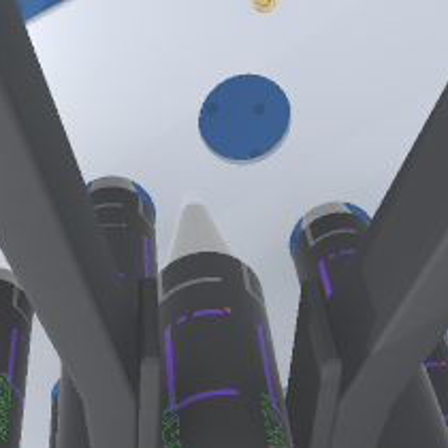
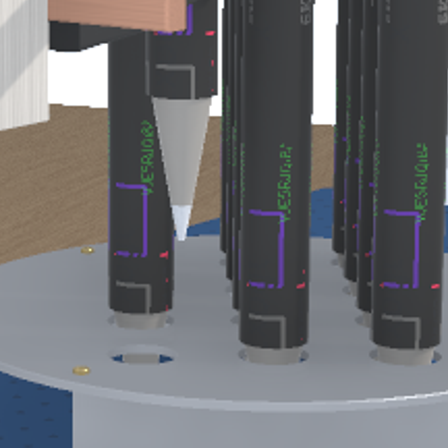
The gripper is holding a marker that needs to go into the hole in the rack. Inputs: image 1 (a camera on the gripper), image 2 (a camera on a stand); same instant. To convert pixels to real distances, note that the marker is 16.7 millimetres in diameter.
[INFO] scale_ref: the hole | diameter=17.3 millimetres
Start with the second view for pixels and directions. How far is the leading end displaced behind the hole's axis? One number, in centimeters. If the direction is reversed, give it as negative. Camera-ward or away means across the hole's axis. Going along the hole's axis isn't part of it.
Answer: -0.71
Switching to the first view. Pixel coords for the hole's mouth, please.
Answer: [245, 120]
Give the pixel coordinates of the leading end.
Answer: [191, 193]
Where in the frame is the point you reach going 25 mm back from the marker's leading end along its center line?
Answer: [200, 269]
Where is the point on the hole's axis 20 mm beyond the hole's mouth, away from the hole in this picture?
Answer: [255, 167]
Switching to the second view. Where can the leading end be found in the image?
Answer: [181, 239]
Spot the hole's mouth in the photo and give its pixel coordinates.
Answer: [142, 354]
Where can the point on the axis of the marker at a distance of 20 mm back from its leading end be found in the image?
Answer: [181, 156]
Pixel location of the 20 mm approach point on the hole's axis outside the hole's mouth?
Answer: [142, 274]
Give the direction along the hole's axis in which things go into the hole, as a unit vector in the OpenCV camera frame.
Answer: [0.01, 0.98, 0.20]
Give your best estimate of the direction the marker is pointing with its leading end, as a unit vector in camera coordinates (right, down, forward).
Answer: [0.01, 0.98, 0.20]
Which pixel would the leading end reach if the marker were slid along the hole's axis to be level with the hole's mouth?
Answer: [180, 363]
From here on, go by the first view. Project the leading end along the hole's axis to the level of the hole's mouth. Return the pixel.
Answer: [182, 119]
